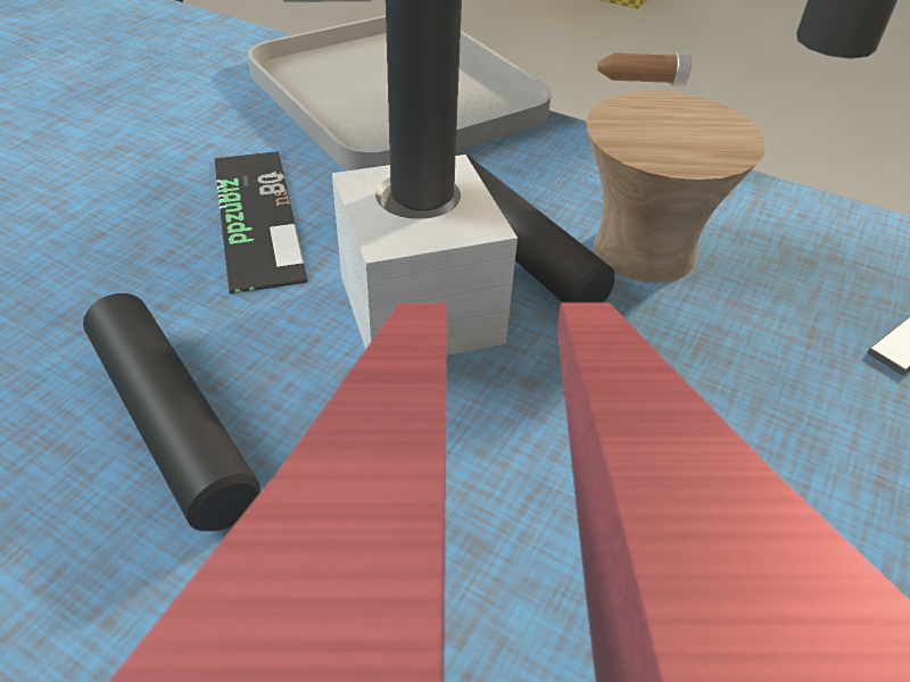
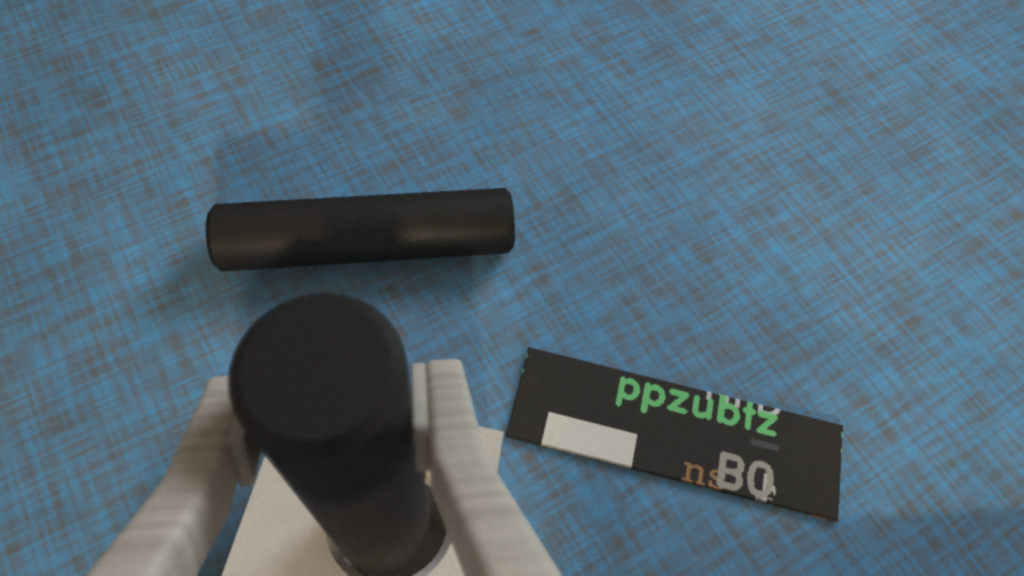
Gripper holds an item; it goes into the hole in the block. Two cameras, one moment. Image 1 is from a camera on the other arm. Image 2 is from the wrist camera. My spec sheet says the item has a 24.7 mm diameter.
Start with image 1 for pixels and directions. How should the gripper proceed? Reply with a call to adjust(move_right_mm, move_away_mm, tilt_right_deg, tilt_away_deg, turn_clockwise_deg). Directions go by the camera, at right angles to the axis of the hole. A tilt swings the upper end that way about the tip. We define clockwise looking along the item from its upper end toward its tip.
adjust(-1.7, 1.3, 0, 0, 0)
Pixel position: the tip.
(422, 195)
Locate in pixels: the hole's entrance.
(418, 194)
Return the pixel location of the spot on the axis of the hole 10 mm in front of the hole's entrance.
(418, 172)
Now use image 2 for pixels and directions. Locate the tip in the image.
(382, 522)
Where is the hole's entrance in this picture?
(390, 519)
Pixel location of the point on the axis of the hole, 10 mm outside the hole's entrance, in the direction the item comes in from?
(387, 511)
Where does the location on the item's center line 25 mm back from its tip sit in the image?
(373, 501)
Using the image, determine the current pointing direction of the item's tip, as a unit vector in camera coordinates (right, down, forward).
[-0.06, 0.46, 0.89]
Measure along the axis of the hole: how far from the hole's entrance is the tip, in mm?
0.2 mm
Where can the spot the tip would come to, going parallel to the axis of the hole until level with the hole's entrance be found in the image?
(382, 523)
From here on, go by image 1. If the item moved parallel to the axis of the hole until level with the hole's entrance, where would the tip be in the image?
(422, 196)
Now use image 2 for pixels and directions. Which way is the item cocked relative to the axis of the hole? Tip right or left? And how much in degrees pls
0°
